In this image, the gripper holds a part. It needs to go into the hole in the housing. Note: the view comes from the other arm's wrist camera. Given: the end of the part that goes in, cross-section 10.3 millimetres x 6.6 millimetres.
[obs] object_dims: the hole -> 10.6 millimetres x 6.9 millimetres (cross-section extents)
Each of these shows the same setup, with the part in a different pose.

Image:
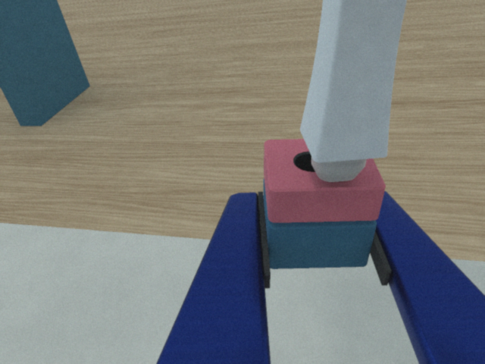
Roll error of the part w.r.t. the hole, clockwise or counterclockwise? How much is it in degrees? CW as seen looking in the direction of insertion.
Counterclockwise, 5.7°
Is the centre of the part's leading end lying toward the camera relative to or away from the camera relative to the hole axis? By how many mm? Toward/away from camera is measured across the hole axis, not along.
Toward, 5.3 mm
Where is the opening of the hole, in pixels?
(320, 161)

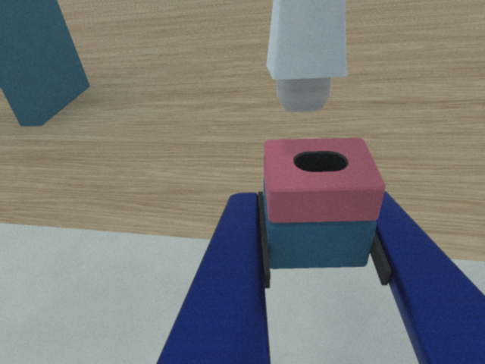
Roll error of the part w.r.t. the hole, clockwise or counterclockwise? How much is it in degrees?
Counterclockwise, 2.6°
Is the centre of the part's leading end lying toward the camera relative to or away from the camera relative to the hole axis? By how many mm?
Away, 1.2 mm
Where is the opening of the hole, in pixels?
(320, 161)

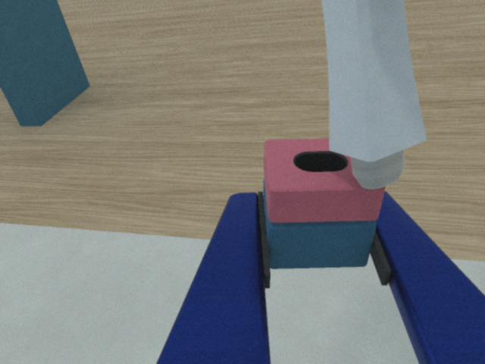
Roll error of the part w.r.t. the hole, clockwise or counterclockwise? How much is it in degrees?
Counterclockwise, 26.4°
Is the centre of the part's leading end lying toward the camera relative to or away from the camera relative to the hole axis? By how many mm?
Toward, 5.3 mm
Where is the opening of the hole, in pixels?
(320, 161)

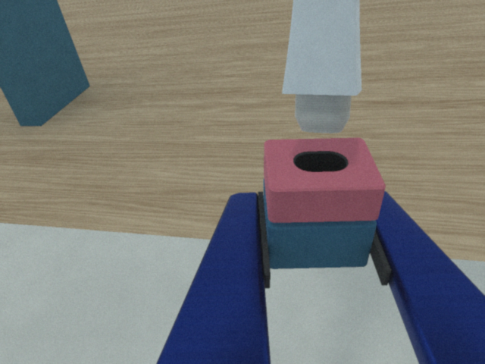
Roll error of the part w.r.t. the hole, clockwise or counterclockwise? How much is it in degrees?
Clockwise, 20.0°
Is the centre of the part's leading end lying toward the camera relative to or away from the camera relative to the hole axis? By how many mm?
Toward, 1.9 mm
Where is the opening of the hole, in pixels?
(320, 161)

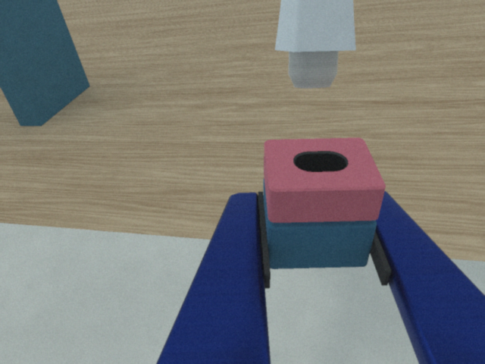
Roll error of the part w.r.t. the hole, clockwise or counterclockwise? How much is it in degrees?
Counterclockwise, 13.5°
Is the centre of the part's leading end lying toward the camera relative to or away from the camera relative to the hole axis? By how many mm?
Away, 10.0 mm
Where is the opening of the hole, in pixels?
(320, 161)

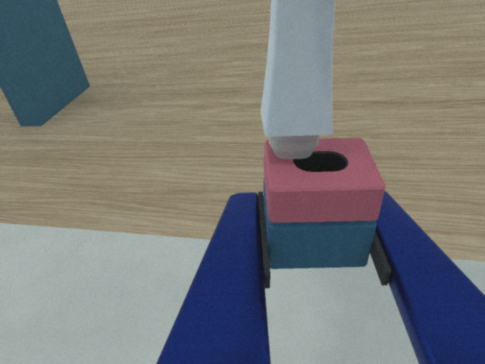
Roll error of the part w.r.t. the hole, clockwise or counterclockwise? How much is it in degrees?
Counterclockwise, 1.4°
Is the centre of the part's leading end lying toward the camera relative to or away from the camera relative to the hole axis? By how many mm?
Away, 1.8 mm
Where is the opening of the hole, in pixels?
(320, 161)

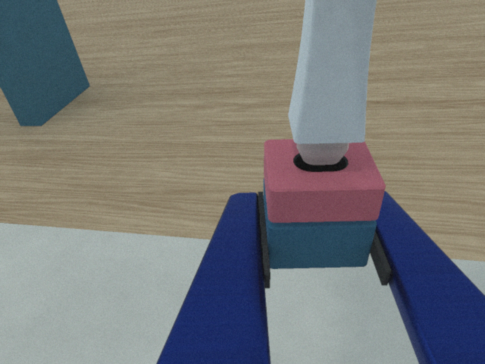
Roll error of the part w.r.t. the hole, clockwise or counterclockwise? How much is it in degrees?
0.0°
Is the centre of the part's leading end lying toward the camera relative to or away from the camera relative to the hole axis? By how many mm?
0.0 mm
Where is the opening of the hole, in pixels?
(320, 161)

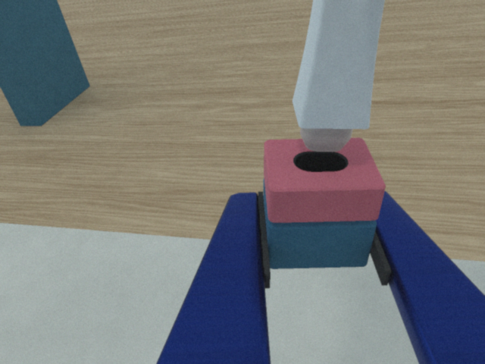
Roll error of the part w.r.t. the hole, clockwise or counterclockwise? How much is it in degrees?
0.0°
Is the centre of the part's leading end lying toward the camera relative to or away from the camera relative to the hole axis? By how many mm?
Away, 1.7 mm
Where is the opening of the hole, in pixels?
(320, 161)
